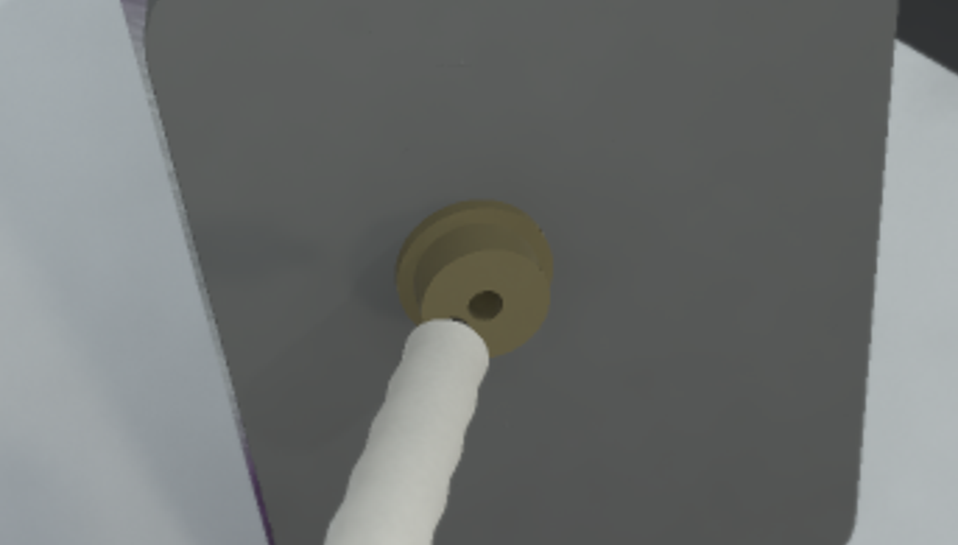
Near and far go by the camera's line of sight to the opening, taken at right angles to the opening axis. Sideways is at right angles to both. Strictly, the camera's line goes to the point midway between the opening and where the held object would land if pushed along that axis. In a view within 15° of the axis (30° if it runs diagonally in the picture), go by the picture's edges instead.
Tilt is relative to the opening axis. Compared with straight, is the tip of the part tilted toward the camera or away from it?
The tip is tilted 9° away from the camera.

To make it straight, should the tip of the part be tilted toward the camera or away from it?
The tip should be tilted 9° toward the camera.

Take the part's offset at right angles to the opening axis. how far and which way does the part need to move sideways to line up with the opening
4 mm right

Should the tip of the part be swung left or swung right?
It should be swung left.

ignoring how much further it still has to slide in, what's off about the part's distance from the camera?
it's too close

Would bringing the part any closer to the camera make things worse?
Yes

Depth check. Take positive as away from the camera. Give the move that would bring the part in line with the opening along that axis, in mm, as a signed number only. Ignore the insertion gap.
+4
